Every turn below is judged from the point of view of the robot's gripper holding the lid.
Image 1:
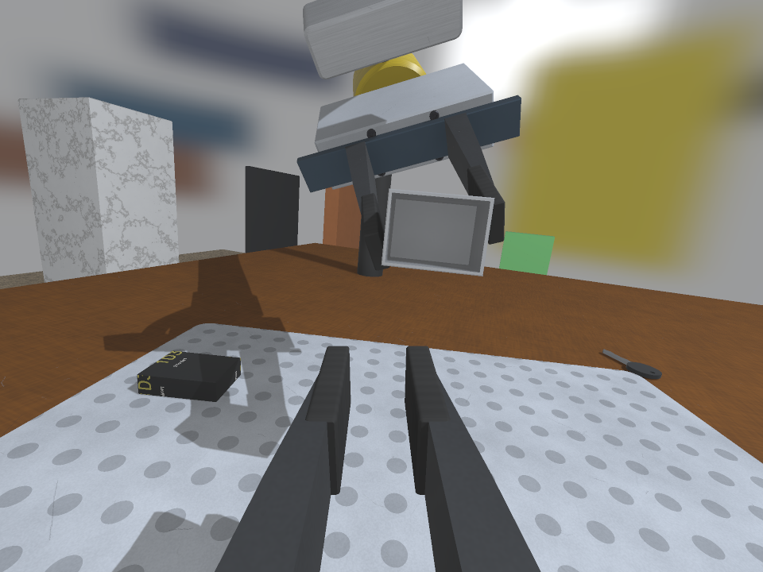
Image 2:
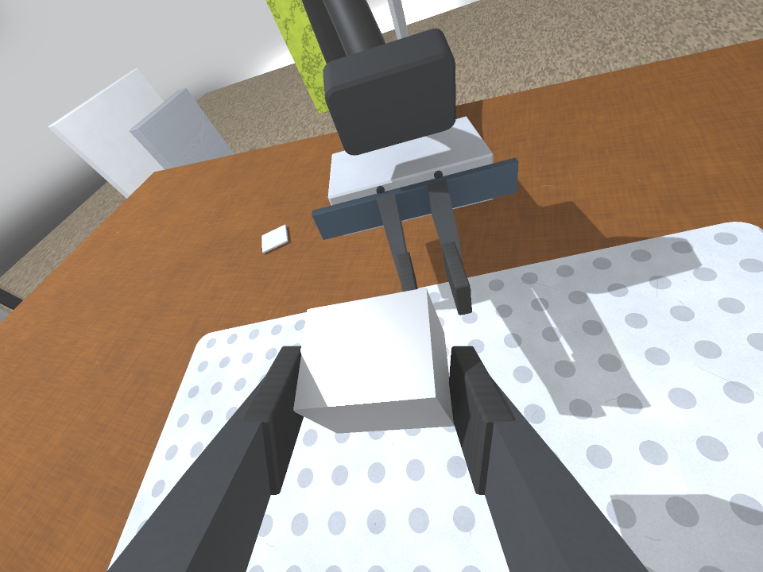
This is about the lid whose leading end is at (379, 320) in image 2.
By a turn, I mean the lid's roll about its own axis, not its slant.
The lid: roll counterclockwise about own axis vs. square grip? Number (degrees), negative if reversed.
19.3
